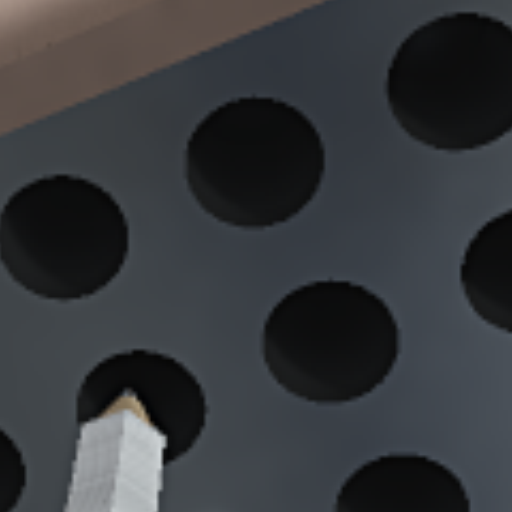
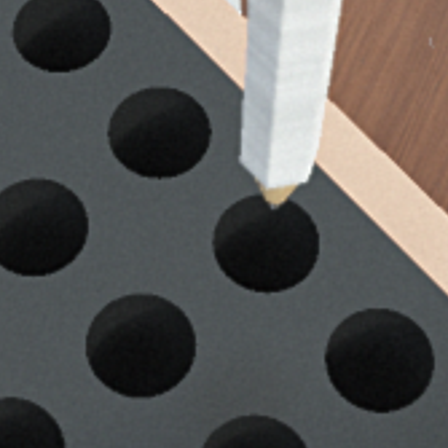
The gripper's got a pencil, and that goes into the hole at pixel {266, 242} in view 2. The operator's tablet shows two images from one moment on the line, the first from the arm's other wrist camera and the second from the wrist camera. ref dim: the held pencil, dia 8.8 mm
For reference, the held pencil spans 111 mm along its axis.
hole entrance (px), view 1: [62, 238]
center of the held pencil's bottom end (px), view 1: [129, 394]
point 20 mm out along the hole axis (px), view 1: [49, 297]
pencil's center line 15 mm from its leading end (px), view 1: [119, 459]
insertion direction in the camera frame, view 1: [0.19, -0.35, 0.92]
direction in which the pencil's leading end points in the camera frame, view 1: [0.21, -0.36, 0.91]
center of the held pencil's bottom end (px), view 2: [274, 205]
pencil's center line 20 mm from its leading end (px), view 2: [282, 125]
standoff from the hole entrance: 35.8 mm
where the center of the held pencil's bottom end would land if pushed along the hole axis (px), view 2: [258, 308]
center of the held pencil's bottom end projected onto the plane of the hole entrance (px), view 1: [140, 273]
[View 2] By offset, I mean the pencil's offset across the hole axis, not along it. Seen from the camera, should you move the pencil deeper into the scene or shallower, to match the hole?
Deeper
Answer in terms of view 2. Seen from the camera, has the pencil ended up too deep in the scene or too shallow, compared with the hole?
Too shallow
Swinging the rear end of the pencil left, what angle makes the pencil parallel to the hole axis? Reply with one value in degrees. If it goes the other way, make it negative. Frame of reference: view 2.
-1
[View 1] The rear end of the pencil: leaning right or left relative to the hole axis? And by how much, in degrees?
1 deg left
